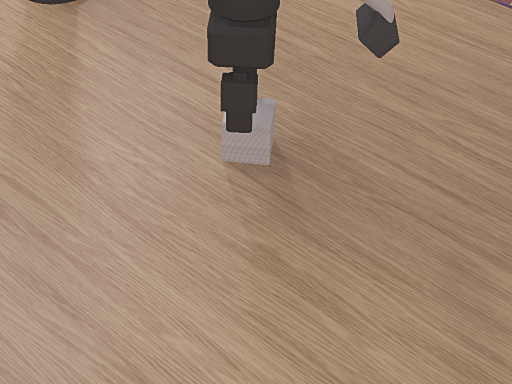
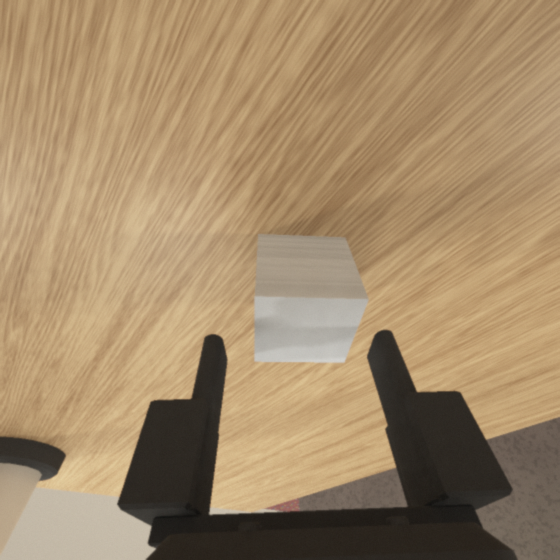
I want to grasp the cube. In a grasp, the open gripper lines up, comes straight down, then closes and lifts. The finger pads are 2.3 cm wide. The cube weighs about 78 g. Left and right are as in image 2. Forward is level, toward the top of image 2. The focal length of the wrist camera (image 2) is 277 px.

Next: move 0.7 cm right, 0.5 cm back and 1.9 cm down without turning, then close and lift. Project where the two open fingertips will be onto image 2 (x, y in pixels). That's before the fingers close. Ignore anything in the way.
(244, 323) and (370, 320)

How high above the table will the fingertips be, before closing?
2.7 cm

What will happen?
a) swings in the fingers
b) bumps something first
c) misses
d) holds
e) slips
d

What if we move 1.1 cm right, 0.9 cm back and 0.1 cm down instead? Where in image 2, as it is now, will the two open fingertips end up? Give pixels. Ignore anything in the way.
(250, 358) and (387, 354)

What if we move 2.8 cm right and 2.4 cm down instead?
(284, 308) and (410, 305)

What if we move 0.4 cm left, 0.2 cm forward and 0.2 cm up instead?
(214, 349) and (362, 345)

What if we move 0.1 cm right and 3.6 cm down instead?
(235, 292) and (353, 290)

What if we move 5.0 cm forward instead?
(206, 259) and (402, 255)

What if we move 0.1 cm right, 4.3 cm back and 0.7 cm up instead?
(236, 407) and (358, 404)

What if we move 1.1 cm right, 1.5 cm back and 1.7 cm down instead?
(253, 338) and (375, 334)
